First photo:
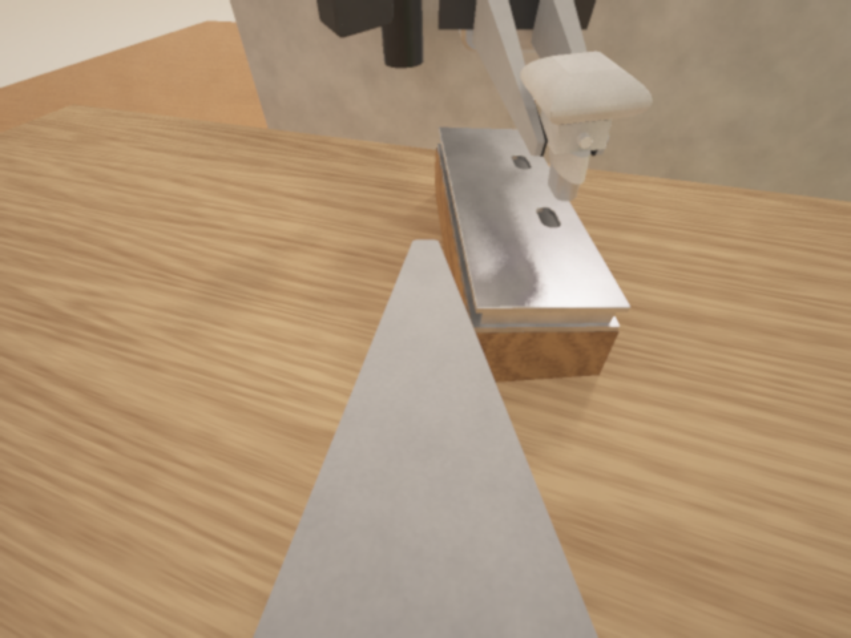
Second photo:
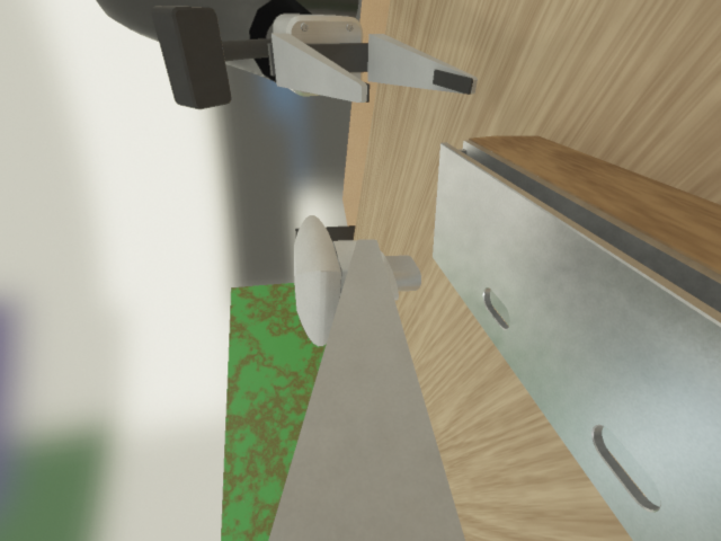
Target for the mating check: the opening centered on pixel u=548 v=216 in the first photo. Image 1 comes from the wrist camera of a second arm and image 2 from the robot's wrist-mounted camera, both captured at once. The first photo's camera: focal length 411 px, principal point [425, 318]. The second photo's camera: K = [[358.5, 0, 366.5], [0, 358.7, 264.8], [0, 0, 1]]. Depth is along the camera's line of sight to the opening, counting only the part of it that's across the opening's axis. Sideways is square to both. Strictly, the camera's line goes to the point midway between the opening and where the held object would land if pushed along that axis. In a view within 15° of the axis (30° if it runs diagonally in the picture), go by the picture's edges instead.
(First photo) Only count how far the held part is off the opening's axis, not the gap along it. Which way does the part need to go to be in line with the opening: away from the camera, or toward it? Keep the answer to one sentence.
It needs to go away from the camera.
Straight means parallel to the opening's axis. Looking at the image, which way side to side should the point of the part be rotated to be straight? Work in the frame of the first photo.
Left
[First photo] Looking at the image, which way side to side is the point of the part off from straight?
Right
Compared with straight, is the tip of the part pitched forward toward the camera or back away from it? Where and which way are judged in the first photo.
The tip is pitched back away from the camera.
